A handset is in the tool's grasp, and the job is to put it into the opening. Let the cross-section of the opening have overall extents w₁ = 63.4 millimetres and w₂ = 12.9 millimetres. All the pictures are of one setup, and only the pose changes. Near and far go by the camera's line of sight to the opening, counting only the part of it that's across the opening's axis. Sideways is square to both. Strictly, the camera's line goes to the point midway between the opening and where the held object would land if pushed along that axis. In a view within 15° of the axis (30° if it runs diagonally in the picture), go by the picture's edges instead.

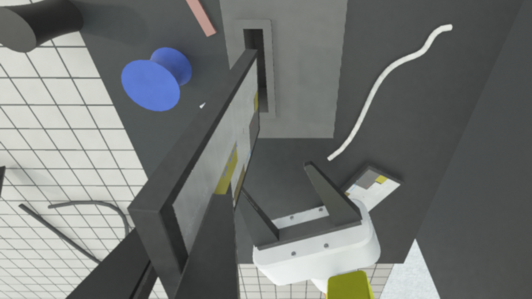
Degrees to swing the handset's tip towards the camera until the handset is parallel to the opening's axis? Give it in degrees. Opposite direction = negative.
+1

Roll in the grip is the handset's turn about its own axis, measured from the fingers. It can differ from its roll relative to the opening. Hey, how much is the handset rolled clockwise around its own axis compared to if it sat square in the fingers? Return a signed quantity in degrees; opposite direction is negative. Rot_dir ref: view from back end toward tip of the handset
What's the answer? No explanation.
+3

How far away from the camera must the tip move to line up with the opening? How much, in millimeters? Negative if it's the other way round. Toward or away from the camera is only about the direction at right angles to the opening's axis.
-3.6

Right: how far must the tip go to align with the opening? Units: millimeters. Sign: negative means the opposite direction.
-1.2

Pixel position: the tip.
[253, 93]

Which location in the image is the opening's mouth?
[257, 74]

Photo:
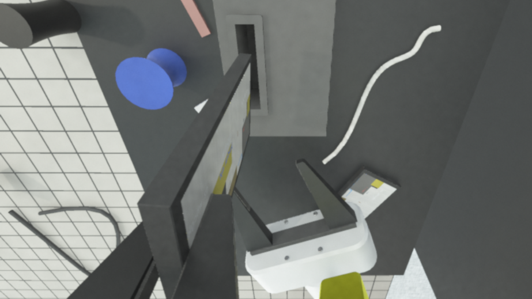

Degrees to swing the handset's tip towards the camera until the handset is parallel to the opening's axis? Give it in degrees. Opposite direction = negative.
0

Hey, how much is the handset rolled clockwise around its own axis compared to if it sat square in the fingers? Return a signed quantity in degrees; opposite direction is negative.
+6

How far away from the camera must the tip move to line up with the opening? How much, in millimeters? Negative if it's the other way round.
-8.4

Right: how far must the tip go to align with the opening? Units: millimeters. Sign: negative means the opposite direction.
-4.9

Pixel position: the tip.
[245, 96]

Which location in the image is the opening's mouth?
[248, 70]

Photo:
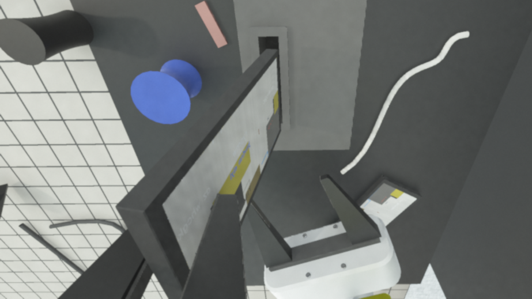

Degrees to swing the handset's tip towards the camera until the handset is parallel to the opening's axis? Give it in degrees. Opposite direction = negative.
-4

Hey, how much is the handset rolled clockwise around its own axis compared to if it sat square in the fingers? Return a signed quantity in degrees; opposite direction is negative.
0

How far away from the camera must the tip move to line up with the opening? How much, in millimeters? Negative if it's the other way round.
-0.9

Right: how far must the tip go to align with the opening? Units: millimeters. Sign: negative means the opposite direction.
-3.2

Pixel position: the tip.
[274, 93]

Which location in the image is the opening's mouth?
[271, 84]

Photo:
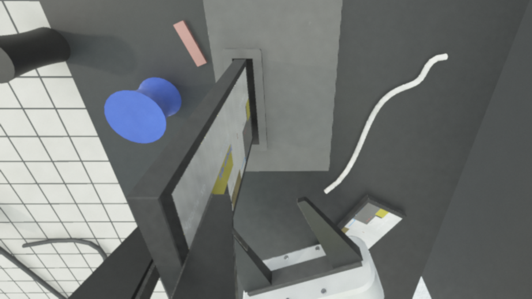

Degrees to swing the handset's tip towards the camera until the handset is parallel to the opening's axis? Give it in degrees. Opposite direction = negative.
0

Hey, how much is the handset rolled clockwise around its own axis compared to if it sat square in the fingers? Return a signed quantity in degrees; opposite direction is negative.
0

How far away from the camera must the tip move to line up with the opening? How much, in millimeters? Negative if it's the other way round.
+2.1

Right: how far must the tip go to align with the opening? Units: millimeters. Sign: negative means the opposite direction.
+2.0

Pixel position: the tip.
[244, 102]

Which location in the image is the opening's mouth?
[246, 105]

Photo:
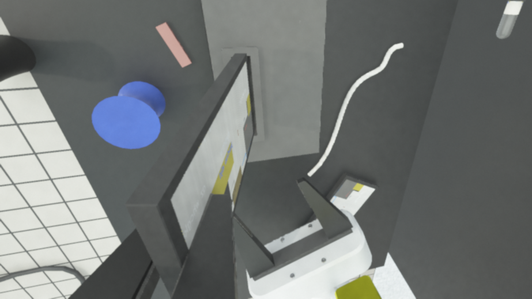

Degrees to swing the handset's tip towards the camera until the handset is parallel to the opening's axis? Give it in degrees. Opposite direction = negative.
-1

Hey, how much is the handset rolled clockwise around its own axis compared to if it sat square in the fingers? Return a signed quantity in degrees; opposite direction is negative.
0

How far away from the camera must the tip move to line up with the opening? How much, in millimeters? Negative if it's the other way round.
+8.9

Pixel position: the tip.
[245, 96]

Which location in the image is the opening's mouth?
[245, 99]

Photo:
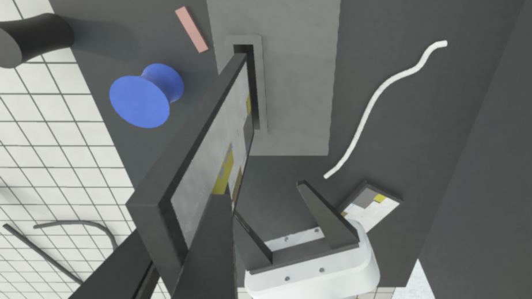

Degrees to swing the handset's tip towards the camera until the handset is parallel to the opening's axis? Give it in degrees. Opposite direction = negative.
0

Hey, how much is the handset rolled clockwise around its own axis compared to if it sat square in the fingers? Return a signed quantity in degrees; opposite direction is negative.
0

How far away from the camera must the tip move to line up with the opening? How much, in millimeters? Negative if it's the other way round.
0.0

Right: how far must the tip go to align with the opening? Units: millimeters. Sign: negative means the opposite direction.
0.0

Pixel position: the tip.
[245, 96]

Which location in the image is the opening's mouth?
[247, 90]

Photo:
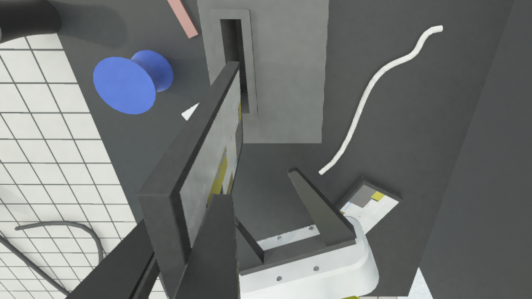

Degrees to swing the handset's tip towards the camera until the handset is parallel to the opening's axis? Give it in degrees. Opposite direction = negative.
+2

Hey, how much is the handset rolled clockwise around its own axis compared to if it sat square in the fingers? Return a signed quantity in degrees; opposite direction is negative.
+3

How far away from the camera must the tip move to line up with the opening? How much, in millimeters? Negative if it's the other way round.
-16.9

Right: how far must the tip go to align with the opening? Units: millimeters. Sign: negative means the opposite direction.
-11.5

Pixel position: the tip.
[236, 104]

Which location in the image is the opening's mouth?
[236, 70]

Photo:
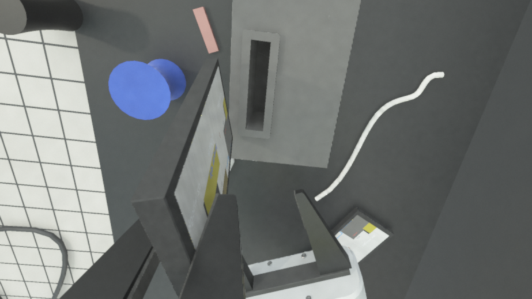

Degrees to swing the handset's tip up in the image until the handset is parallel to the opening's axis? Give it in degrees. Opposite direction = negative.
-7

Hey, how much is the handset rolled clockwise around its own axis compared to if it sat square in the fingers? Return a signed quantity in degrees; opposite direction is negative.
-2

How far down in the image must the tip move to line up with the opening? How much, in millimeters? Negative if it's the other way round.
-6.3

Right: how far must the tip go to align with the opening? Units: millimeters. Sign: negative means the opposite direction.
+23.8

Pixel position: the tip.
[220, 101]

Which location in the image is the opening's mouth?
[257, 88]
